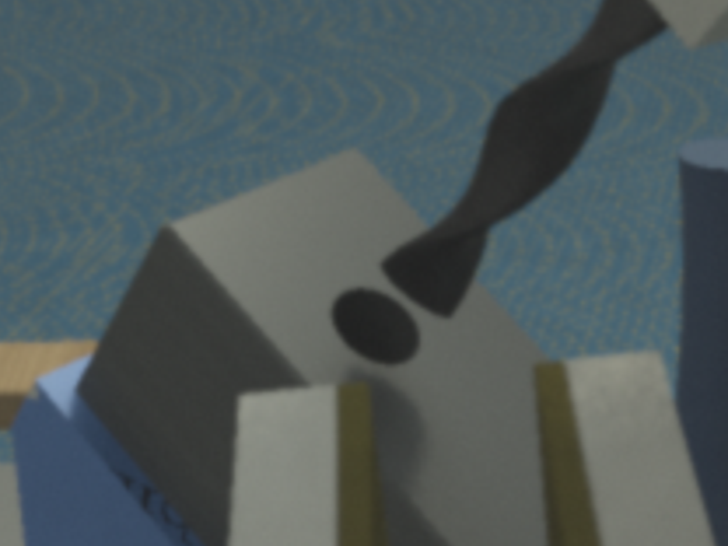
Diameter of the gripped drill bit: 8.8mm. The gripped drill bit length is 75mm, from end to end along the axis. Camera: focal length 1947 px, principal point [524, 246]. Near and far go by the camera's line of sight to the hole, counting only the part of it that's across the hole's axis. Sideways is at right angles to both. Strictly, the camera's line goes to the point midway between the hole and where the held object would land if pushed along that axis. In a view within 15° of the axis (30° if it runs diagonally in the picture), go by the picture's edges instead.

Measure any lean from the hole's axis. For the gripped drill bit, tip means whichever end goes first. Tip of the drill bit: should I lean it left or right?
Right.
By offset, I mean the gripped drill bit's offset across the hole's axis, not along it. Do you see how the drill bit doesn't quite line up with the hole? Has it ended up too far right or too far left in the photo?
It's ended up too far right.
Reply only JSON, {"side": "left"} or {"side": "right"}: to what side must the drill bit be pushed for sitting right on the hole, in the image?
{"side": "left"}
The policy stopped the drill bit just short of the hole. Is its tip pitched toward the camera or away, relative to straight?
Its tip is pitched toward the camera.
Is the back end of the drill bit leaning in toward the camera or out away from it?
away
